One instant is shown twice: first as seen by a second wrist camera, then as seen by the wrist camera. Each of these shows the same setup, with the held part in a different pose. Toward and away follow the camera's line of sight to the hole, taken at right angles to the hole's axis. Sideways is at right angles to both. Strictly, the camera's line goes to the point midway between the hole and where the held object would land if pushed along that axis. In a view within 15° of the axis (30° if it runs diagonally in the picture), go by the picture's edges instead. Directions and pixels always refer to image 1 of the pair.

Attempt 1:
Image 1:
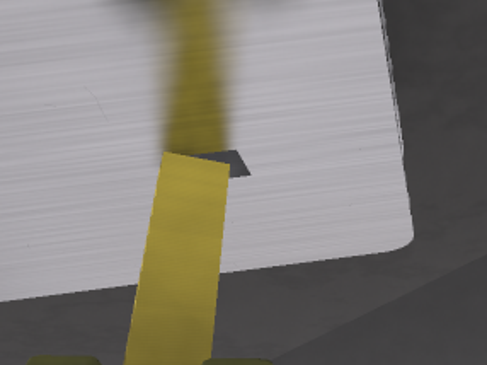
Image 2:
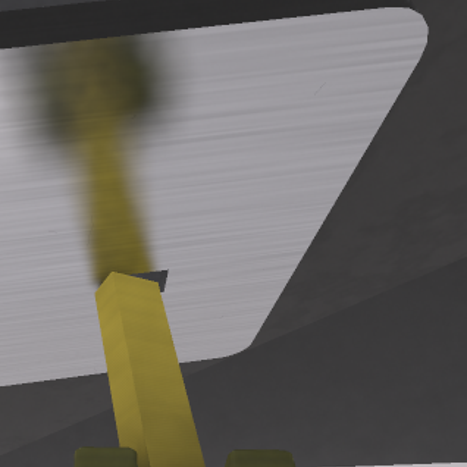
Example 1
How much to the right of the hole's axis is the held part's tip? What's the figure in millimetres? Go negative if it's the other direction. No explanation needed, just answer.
-2.0
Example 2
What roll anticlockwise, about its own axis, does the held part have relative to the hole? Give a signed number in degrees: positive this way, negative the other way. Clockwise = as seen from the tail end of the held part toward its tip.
-30
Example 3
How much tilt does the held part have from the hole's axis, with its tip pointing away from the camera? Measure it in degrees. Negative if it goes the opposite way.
+6
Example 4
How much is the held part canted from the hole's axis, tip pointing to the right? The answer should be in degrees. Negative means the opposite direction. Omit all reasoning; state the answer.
+3
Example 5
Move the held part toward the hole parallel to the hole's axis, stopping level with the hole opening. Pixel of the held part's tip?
(194, 166)

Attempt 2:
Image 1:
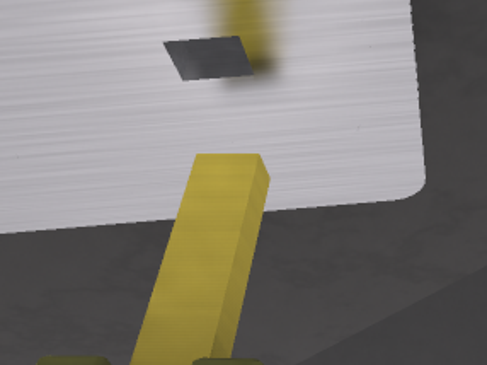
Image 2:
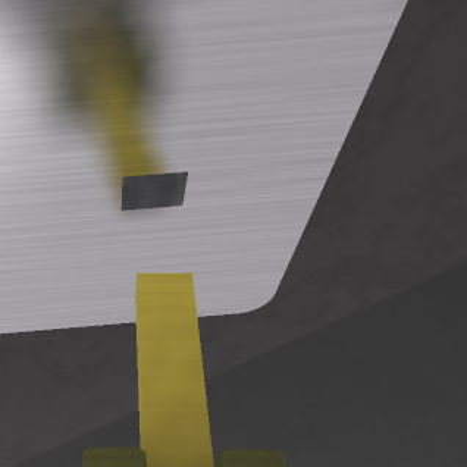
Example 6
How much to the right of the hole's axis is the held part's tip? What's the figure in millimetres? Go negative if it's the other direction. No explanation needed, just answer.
+5.2
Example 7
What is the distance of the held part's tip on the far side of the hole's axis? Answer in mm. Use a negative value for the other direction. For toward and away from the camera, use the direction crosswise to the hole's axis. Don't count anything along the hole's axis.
+9.9
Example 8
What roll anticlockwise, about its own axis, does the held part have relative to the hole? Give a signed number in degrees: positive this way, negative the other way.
0
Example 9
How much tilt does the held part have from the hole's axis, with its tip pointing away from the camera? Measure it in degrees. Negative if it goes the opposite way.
-2
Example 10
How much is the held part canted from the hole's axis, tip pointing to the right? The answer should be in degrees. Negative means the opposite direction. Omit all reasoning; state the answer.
+6
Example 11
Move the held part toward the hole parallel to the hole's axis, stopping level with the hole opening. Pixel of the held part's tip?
(241, 114)

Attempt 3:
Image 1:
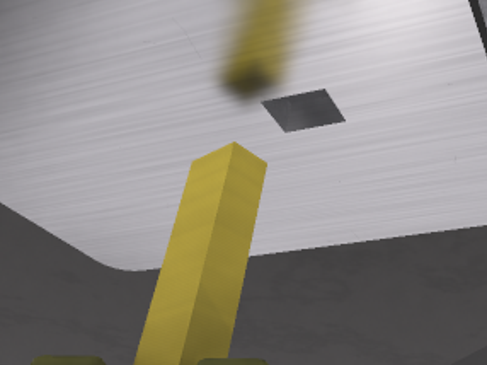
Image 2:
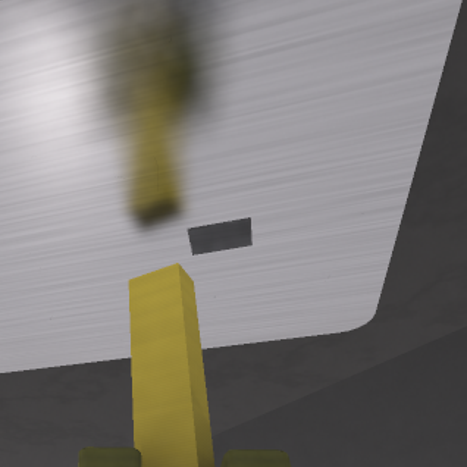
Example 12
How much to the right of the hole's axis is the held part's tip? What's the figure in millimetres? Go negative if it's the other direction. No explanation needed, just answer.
-8.2
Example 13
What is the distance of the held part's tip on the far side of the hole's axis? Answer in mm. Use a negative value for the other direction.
+5.8
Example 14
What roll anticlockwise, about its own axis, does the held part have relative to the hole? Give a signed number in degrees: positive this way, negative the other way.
+16
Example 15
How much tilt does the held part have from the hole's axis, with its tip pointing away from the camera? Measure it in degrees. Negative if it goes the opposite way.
-1
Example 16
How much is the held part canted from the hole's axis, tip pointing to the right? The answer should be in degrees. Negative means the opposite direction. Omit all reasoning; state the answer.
0
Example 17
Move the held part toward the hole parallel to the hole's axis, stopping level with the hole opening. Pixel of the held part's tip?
(240, 122)
